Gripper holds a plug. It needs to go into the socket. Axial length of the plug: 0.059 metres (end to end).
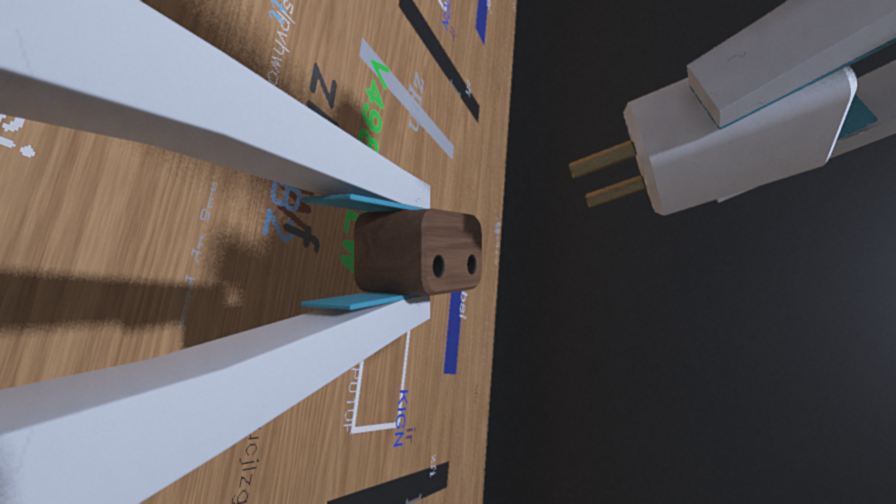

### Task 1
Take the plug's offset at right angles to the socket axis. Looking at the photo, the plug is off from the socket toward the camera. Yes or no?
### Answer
No
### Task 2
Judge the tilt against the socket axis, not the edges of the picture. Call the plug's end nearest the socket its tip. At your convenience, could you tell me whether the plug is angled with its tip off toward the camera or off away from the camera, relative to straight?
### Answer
Toward
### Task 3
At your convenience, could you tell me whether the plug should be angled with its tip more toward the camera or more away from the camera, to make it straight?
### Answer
Away
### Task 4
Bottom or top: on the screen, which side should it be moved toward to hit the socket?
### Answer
bottom
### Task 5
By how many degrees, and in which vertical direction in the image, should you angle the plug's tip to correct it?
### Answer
17° up
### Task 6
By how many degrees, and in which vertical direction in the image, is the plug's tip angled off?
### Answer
17° down
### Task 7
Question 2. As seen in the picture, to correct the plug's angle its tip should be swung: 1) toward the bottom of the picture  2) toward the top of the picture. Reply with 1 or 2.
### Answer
2
